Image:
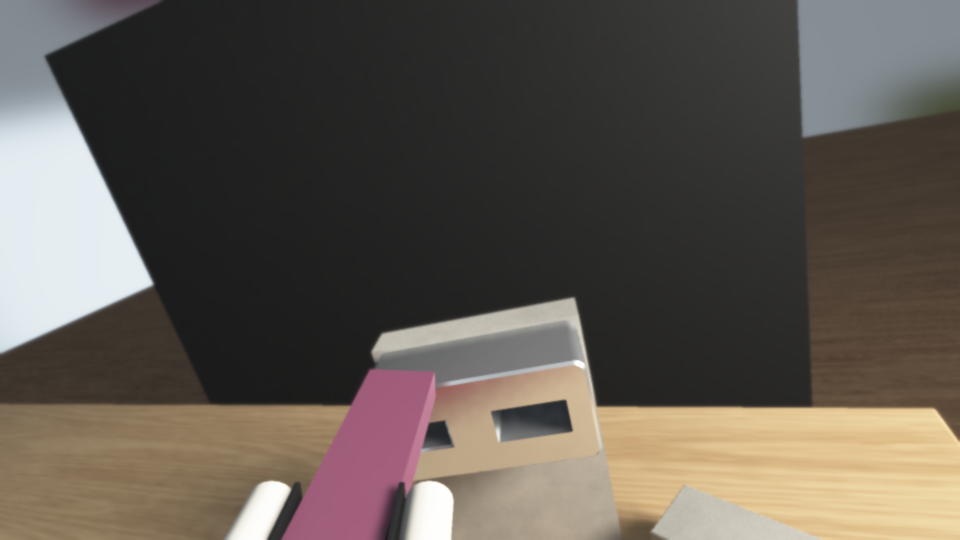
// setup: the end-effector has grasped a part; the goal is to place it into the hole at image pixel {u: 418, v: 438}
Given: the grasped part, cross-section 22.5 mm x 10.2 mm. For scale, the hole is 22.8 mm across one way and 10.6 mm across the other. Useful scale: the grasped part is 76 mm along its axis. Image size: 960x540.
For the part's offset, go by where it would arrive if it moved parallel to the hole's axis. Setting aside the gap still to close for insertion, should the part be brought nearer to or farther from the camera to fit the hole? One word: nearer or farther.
farther
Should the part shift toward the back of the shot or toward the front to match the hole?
Toward the back
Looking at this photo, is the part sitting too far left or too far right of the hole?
It's sitting too far left.
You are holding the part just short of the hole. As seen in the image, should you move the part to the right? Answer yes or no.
Yes
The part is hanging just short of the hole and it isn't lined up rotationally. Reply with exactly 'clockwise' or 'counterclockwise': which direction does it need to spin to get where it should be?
counterclockwise
